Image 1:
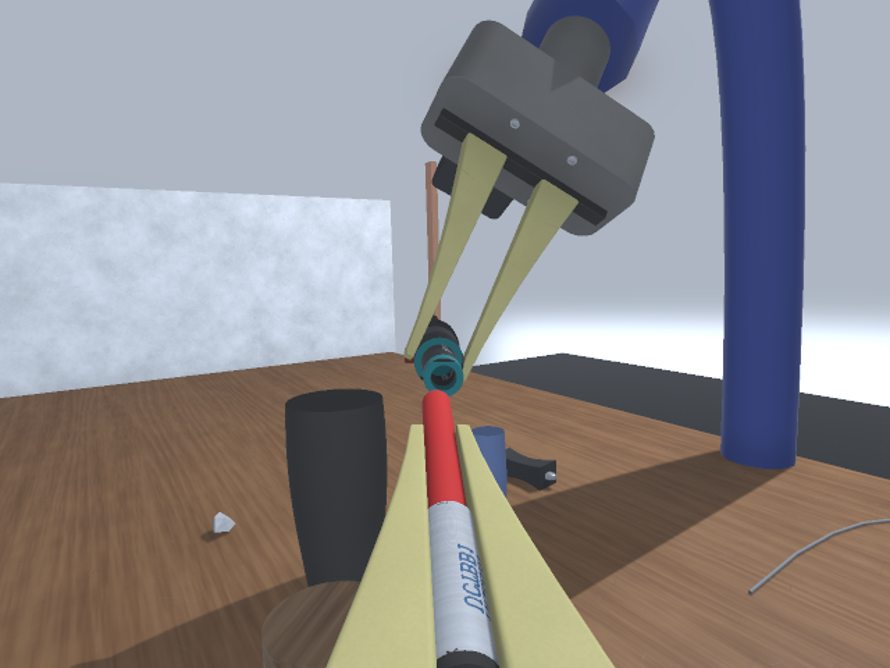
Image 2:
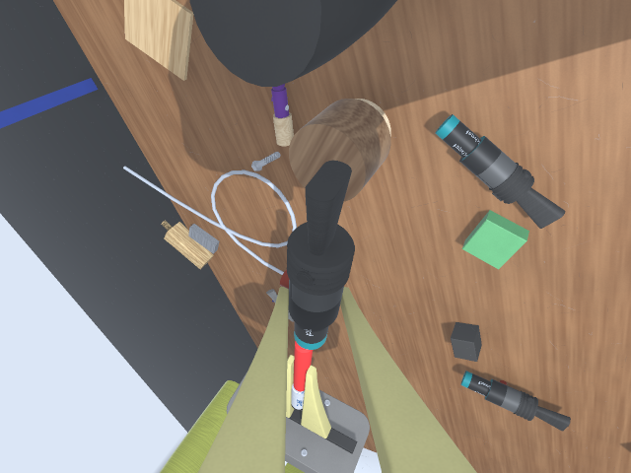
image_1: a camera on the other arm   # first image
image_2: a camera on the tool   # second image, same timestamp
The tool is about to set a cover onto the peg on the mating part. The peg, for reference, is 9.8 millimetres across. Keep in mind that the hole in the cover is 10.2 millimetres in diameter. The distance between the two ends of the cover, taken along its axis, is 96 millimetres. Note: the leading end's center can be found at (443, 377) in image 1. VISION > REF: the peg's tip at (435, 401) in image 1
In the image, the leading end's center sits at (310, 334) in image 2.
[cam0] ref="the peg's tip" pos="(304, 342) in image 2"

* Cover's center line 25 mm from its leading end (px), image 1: (439, 362)
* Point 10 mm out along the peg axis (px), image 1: (435, 391)
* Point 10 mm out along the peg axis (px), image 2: (304, 335)
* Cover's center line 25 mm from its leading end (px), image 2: (313, 306)
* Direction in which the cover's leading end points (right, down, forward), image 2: [-0.07, 0.66, 0.75]
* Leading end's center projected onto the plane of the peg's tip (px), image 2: (308, 349)
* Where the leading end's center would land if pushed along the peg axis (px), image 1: (446, 396)

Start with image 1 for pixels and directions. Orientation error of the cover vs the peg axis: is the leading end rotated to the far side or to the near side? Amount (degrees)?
3.8° to the near side

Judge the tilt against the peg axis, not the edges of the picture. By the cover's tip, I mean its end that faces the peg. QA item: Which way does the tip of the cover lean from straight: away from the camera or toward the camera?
The tip leans 3.8° toward the camera.

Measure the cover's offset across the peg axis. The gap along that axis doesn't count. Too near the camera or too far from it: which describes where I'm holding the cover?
Too near the camera.

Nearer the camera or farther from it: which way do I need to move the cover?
Farther from it.

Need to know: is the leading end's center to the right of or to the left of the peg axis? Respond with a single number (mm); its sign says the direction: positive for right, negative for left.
3.9

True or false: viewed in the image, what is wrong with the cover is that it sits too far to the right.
True
